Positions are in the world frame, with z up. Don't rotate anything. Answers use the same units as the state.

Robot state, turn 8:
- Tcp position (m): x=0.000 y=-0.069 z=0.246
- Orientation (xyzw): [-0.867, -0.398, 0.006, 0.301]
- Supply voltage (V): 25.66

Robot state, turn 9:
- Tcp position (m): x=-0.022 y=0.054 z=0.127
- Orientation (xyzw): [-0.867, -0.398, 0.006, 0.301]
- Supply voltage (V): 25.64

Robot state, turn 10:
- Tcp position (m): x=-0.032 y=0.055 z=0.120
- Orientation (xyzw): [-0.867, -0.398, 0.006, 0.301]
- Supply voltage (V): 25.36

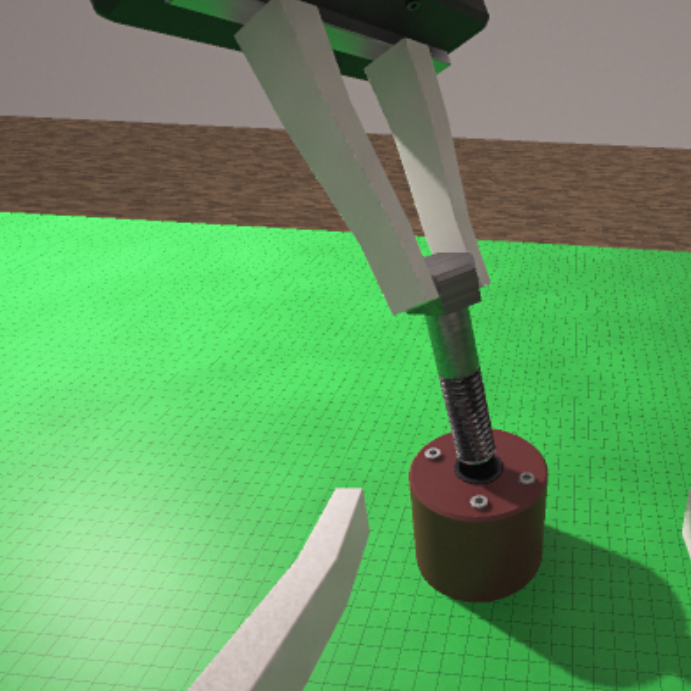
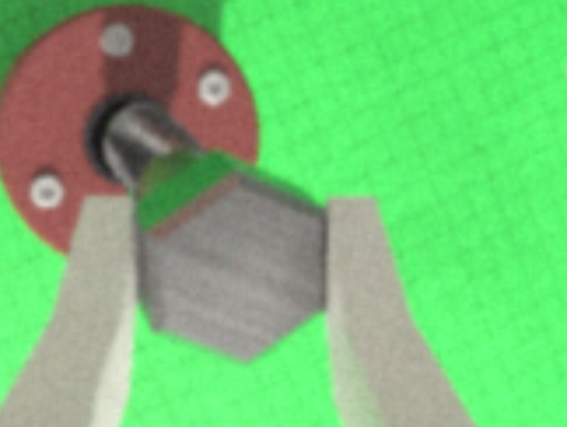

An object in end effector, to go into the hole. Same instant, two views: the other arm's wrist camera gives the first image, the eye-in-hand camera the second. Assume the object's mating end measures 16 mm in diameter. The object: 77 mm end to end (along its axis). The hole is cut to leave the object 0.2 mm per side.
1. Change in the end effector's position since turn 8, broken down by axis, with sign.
x=-0.032 y=0.124 z=-0.126
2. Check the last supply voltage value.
25.36 V
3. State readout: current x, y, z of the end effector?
x=-0.032 y=0.055 z=0.120
